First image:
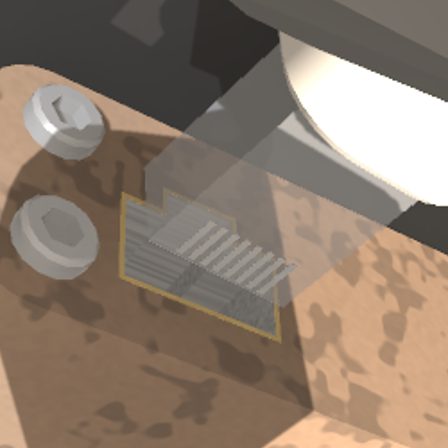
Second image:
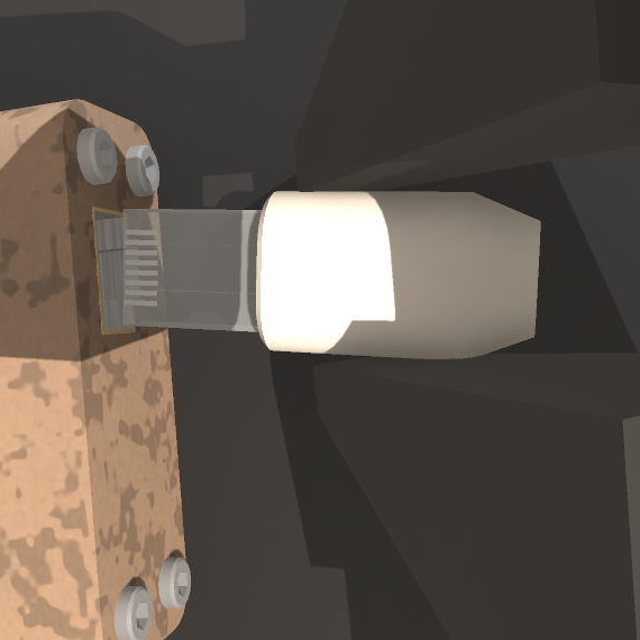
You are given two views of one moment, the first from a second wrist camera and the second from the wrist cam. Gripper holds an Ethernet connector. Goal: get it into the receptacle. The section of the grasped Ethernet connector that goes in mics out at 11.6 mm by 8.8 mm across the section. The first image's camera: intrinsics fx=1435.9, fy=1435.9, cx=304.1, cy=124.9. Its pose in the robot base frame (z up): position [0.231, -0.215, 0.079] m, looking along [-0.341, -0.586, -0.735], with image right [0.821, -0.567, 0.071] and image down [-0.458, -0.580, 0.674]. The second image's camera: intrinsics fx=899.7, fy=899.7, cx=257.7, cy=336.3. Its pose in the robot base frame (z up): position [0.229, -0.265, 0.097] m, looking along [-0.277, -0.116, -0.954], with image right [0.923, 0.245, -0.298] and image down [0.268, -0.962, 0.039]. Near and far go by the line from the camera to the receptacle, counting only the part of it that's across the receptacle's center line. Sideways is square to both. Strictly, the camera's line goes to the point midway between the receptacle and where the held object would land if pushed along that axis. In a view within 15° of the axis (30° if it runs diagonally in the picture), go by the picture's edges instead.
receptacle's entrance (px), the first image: [201, 267]
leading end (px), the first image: [211, 240]
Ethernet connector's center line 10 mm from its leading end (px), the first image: [311, 154]
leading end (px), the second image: [134, 266]
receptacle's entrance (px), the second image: [114, 271]
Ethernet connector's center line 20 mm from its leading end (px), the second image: [324, 272]
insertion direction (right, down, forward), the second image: [-0.95, 0.07, 0.30]
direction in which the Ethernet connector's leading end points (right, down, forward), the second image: [-0.96, -0.05, 0.28]
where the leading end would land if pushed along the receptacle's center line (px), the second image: [117, 268]
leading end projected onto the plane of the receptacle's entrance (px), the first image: [196, 256]
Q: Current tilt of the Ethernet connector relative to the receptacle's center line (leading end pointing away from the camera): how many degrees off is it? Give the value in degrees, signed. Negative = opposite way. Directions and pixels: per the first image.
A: -4
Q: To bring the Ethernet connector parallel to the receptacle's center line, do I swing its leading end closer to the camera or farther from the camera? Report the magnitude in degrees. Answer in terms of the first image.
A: 4° farther
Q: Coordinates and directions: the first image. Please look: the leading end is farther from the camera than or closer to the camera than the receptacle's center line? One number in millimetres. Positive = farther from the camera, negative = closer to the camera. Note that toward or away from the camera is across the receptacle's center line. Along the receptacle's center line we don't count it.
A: 0.5
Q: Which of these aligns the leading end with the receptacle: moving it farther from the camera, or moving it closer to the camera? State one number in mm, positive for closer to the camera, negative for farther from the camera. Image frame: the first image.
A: 0.5
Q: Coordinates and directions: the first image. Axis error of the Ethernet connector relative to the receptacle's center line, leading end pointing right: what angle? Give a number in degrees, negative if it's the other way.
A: -5
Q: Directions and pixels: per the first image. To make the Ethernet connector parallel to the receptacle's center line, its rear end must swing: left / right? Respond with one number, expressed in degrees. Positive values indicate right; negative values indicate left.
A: -5
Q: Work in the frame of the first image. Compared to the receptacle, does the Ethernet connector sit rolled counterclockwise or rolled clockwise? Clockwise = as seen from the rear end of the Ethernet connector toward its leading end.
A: counterclockwise
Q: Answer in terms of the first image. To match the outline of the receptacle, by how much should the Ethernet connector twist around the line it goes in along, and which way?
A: Clockwise, 2°.
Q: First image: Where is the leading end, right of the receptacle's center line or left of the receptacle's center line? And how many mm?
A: 0.8 mm left
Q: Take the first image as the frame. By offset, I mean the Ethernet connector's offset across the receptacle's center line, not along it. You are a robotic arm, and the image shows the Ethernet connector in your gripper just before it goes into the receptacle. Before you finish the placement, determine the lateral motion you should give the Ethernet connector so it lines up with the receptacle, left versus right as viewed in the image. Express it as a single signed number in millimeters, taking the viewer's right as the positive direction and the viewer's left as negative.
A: +0.8 mm
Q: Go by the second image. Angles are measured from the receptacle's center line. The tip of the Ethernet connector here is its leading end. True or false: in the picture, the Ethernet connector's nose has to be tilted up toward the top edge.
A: False
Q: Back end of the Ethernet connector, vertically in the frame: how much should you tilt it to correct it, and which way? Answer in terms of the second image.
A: 7°, up
